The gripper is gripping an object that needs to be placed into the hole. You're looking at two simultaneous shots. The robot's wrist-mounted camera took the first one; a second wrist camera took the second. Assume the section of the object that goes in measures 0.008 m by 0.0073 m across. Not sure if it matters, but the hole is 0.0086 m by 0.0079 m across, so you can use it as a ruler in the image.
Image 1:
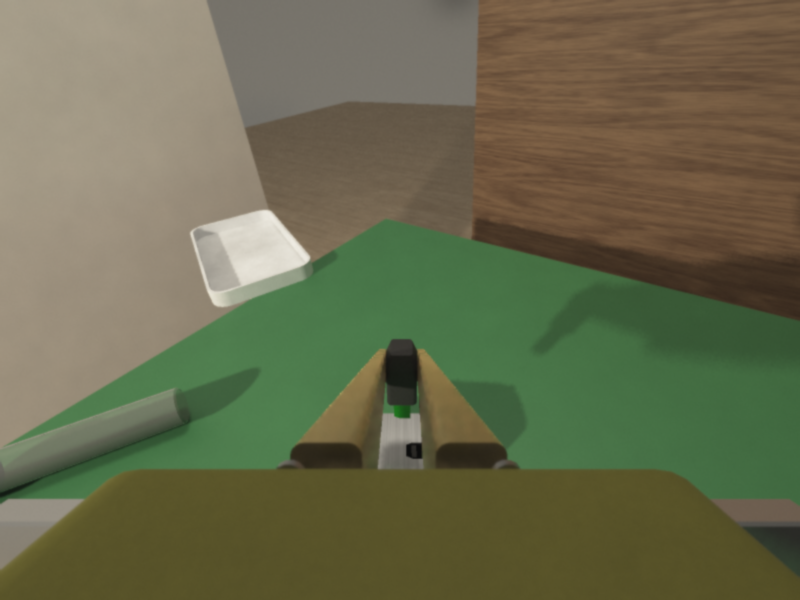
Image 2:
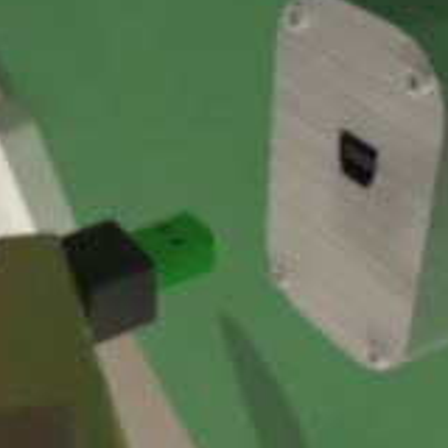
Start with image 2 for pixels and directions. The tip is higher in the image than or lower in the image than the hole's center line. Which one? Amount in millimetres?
lower, 3.0 mm

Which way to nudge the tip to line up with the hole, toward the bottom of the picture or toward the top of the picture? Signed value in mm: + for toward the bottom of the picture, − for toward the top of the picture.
-3.0

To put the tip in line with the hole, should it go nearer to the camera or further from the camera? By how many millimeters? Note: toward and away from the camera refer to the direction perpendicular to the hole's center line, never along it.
nearer, 5.2 mm
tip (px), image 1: [402, 411]
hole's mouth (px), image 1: [414, 450]
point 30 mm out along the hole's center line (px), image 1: [415, 410]
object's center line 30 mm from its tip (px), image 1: [401, 362]
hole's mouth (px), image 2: [356, 160]
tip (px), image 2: [203, 242]
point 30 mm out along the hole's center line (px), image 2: [193, 224]
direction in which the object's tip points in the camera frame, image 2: [0.90, -0.35, 0.27]
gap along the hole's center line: 27.0 mm
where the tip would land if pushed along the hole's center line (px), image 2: [345, 184]
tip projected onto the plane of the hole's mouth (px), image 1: [402, 446]
